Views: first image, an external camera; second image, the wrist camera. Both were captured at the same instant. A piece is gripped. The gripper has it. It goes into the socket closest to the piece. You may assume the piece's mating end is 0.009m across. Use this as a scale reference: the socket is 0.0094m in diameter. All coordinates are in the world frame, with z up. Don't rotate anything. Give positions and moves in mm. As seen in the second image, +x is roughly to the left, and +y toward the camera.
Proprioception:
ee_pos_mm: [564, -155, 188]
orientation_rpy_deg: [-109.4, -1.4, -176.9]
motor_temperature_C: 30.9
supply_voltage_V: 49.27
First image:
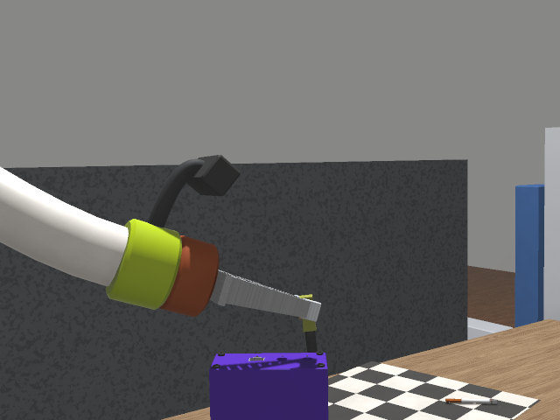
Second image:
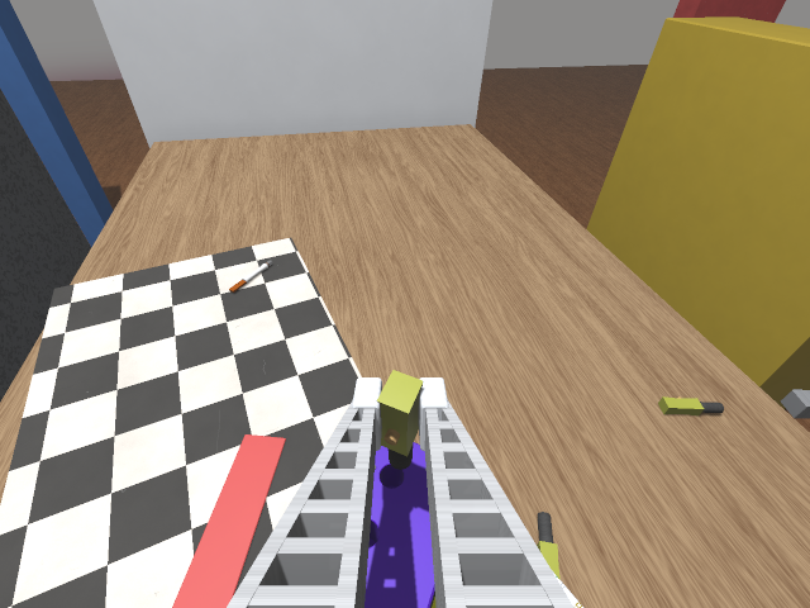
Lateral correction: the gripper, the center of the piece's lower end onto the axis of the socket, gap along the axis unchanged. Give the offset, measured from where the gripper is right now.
[3, 4, 0]
